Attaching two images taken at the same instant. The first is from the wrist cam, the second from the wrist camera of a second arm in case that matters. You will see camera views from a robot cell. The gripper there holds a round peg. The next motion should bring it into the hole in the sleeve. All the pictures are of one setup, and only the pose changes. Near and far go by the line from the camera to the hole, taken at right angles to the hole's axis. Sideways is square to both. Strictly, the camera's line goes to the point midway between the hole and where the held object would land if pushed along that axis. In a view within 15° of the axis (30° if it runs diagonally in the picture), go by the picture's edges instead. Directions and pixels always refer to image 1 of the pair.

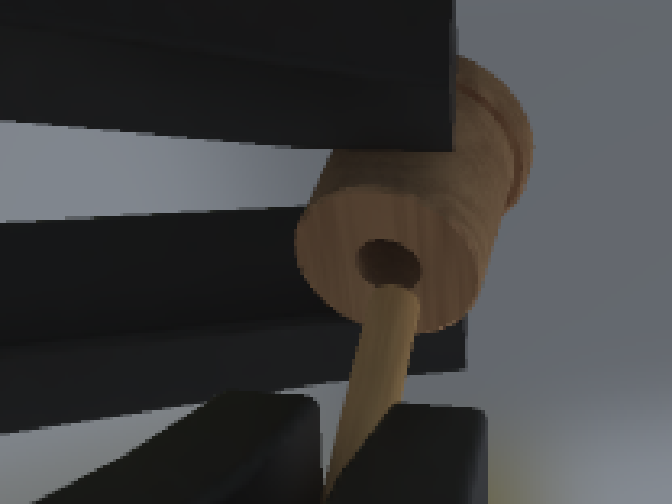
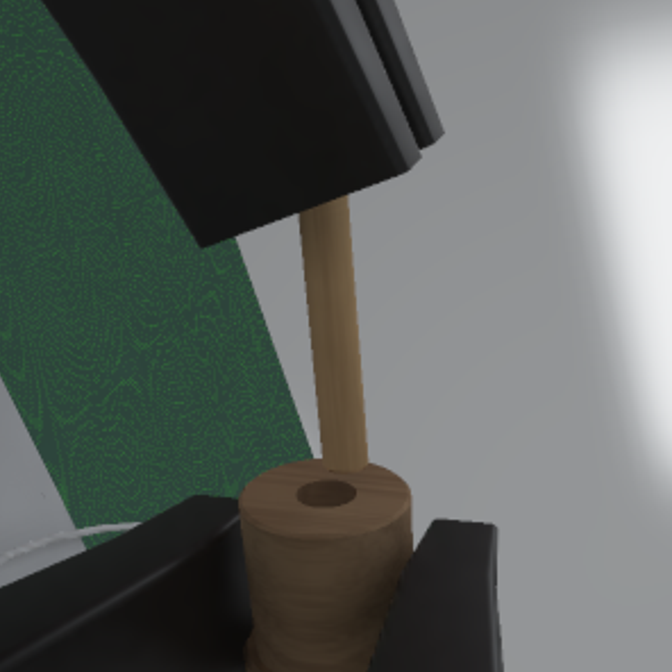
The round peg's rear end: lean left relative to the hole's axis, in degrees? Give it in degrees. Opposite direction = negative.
-4
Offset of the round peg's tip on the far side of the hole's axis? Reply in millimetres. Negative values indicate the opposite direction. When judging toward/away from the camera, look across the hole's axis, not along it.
1.6
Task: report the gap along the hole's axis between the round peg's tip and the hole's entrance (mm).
2.9 mm

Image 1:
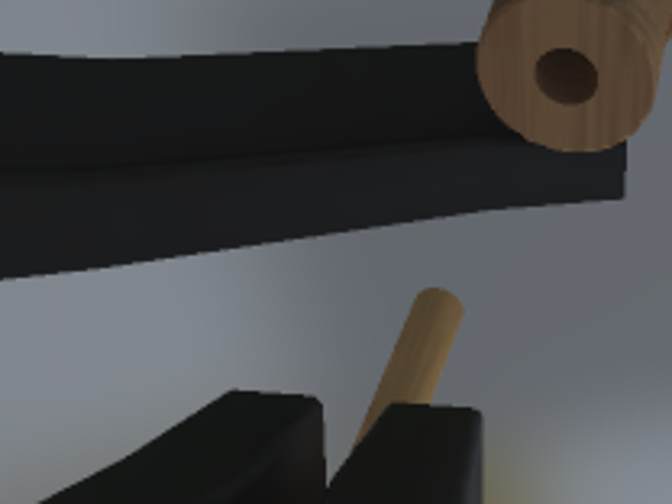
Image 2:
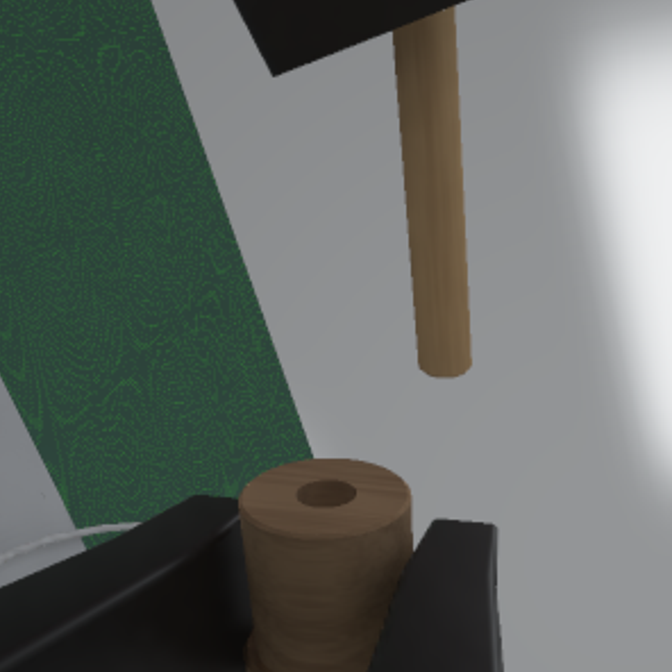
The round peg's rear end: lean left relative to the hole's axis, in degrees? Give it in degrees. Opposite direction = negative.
2
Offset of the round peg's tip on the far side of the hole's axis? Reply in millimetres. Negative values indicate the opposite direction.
17.1
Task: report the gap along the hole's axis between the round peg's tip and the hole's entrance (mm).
19.6 mm

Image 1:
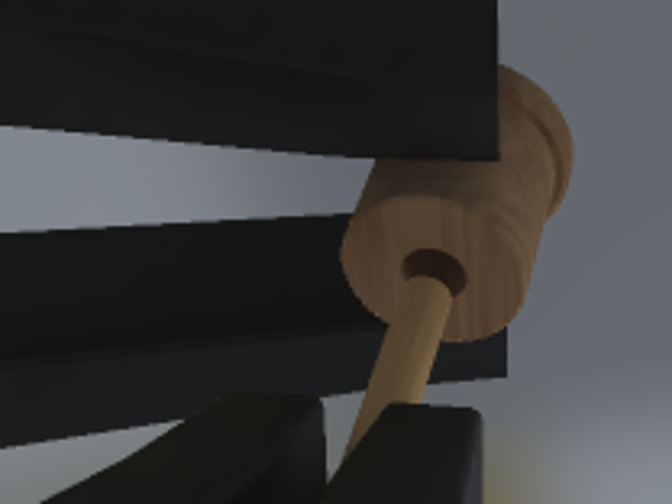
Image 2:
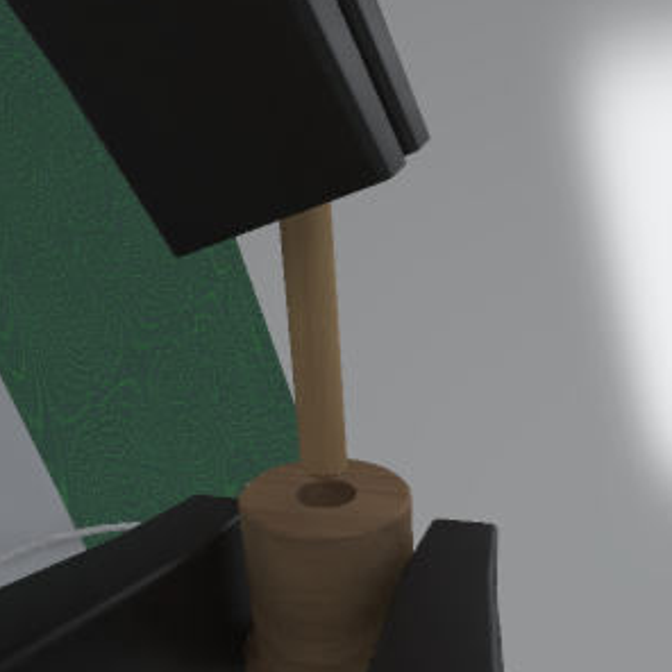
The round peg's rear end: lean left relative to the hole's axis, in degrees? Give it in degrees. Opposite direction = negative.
0
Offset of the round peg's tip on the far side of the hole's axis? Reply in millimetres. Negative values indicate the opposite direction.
0.0
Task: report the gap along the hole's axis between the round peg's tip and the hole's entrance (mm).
2.9 mm

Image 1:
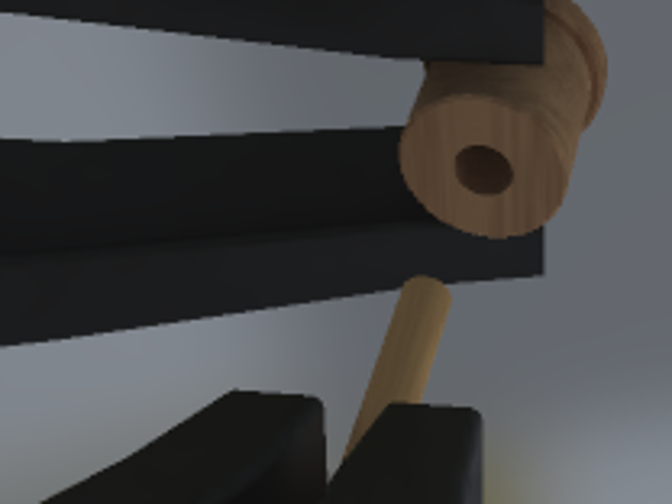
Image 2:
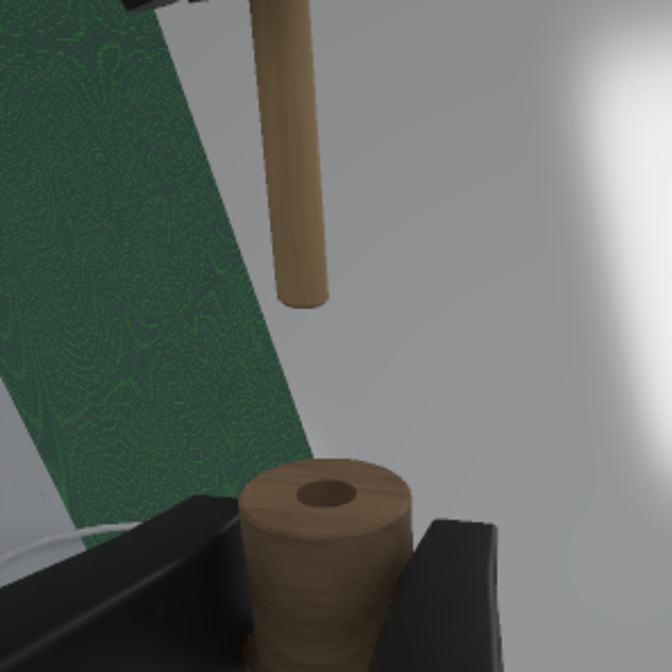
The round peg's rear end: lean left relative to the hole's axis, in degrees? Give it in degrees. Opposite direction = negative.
0
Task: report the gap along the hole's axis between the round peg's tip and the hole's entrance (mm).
21.8 mm

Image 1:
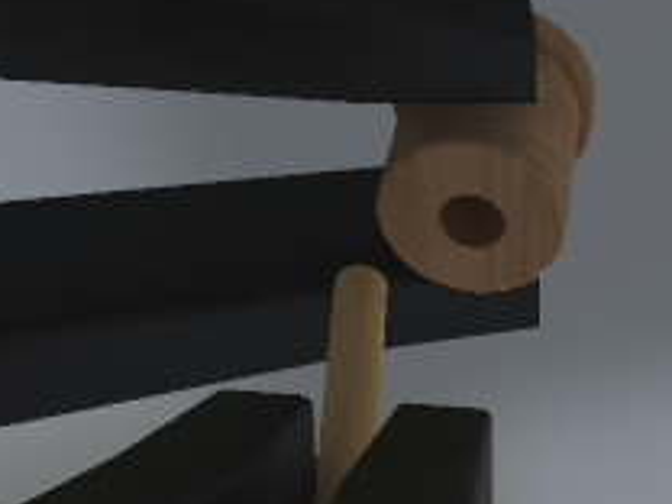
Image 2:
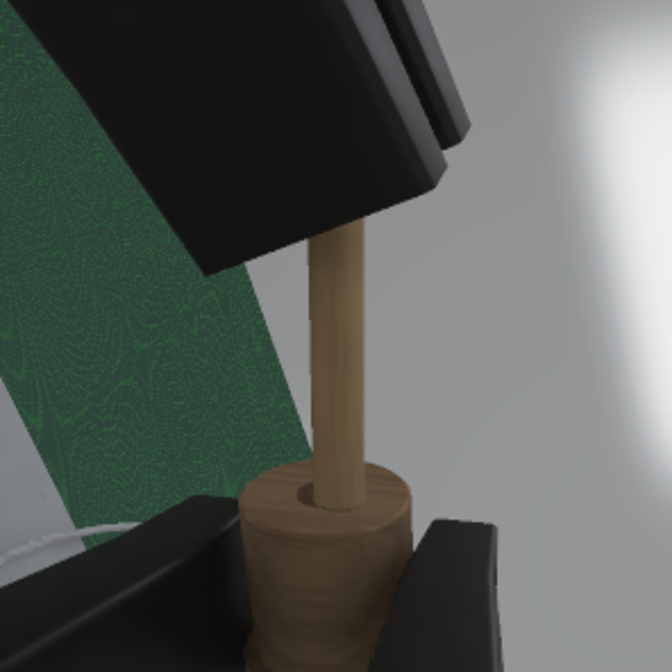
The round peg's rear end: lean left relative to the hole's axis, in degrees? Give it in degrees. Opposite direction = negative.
-6
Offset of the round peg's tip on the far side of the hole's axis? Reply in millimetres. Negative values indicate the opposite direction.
6.9
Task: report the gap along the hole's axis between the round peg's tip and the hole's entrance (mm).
4.6 mm
